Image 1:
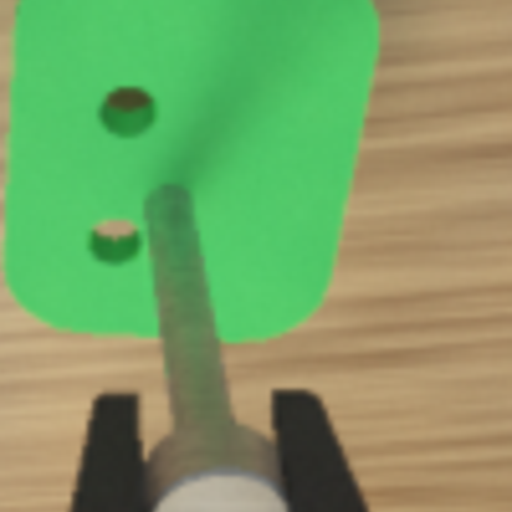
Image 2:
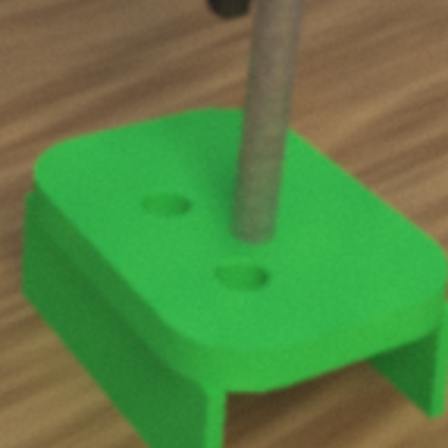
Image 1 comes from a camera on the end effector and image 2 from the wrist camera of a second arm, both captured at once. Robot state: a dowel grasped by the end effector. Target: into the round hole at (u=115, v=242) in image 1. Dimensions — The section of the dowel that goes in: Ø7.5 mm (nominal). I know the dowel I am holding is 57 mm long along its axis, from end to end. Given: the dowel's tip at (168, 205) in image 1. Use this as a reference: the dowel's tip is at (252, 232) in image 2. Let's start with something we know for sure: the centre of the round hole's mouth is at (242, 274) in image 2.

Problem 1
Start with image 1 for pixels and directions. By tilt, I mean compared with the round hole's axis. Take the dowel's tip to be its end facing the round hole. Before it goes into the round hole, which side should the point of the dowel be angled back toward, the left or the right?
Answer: It should be angled back toward the right.
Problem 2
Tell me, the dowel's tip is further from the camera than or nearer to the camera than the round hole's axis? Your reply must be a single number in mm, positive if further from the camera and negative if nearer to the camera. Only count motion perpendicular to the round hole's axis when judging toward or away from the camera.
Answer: -7.3
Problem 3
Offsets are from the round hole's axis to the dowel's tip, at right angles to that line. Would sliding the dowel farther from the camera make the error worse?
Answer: No
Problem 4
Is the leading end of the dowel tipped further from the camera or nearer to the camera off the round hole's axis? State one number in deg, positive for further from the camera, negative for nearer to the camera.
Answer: 0
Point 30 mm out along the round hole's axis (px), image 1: (117, 387)
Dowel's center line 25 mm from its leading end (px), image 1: (186, 320)
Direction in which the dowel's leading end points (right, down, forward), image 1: [-0.05, -0.46, 0.89]
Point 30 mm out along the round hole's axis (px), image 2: (256, 97)
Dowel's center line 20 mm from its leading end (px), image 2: (265, 117)
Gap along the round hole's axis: 0.9 mm
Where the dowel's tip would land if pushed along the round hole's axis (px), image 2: (251, 237)
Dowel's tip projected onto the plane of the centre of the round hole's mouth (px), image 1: (167, 201)
